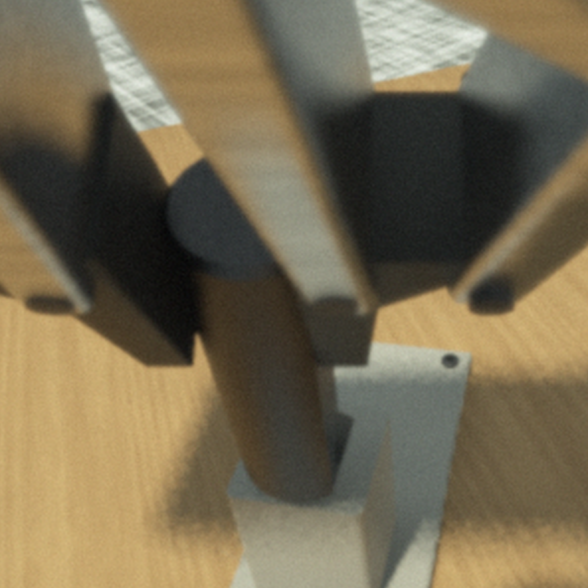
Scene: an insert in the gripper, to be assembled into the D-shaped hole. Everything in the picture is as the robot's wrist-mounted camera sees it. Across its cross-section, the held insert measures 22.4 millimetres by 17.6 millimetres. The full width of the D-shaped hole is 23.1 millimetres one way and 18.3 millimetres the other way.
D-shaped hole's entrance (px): (311, 450)
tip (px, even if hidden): (302, 448)
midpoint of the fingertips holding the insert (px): (259, 303)
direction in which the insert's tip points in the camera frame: [-0.01, 0.58, 0.81]
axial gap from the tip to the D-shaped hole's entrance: 8 mm
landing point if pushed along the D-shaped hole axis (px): (307, 474)
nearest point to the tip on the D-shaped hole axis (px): (307, 424)
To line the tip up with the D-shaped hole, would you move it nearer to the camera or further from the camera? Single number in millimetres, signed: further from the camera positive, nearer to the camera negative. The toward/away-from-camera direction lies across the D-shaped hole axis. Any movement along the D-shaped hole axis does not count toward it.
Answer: +6
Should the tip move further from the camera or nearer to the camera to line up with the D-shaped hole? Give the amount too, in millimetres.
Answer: further, 6 mm
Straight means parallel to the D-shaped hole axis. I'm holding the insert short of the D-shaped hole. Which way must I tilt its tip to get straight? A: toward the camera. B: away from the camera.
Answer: A
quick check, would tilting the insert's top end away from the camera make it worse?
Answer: no
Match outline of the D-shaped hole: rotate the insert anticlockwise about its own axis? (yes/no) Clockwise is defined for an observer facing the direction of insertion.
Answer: no
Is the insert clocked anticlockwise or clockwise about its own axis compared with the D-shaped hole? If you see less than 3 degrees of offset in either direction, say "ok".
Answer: anticlockwise
